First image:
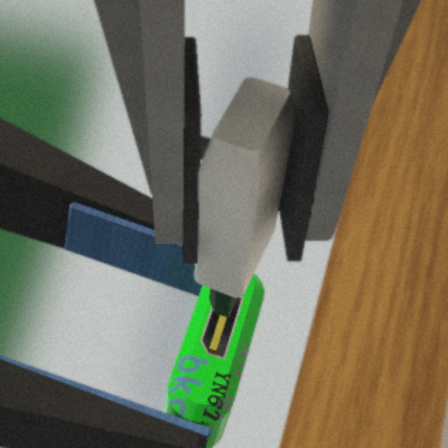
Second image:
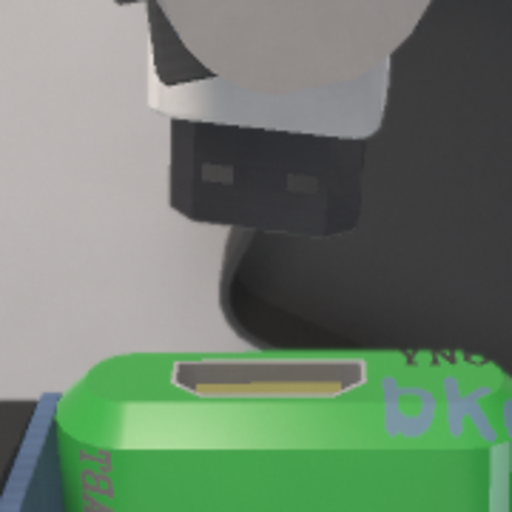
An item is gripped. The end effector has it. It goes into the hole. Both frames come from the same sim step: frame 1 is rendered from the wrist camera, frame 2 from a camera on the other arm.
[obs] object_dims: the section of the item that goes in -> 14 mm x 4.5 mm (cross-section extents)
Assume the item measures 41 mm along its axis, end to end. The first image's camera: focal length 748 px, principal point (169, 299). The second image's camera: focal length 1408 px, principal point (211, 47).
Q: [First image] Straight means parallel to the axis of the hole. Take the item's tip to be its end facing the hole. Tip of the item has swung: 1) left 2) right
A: 2

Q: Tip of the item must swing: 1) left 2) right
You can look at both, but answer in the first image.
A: 1
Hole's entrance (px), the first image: (220, 323)
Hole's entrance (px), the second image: (268, 378)
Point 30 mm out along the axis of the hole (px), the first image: (247, 222)
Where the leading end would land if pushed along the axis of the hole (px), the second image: (267, 378)
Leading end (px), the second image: (262, 217)
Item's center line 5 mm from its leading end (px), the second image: (265, 156)

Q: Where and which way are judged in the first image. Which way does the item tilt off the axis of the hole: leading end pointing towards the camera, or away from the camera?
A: Away

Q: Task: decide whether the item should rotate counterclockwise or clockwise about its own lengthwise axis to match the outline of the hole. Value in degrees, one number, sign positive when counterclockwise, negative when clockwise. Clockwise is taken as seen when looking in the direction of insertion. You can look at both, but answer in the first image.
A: 8

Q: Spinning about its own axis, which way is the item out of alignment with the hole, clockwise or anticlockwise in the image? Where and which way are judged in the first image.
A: It's out clockwise.
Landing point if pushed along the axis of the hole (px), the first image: (221, 323)
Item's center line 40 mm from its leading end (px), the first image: (251, 120)
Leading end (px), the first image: (231, 283)

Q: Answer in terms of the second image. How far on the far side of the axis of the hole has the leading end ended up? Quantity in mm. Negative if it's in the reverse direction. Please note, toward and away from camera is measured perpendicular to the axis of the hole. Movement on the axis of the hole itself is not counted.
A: 0.1
